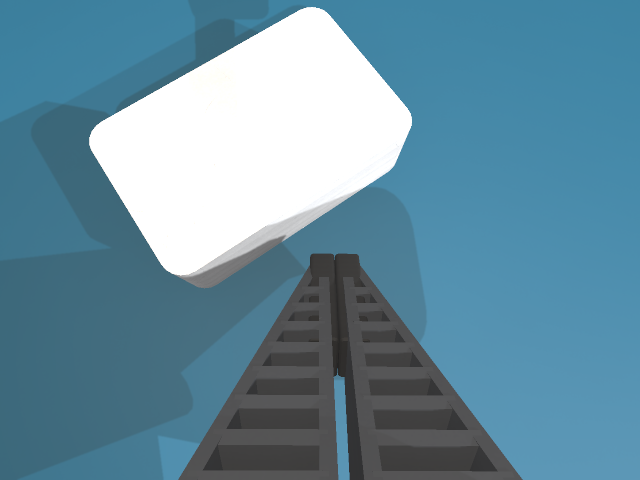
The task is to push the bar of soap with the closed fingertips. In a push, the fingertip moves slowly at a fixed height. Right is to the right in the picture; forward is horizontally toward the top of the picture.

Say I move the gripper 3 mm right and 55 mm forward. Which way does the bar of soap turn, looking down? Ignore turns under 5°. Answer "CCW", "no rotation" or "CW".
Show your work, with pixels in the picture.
The push goes from (333, 270) to (342, 115).
In the picture, it goes mostly up.
The center of mass is at (257, 148). Projected to the push's height, it's at (256, 144).
The push's line passes right of the center of mass.
Pushing up, right of the center of mass, turns it counterclockwise.
Answer: CCW

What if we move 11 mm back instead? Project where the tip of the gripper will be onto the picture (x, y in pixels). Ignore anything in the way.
(332, 307)

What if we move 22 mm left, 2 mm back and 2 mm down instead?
(265, 278)

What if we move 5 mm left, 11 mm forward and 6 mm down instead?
(319, 241)
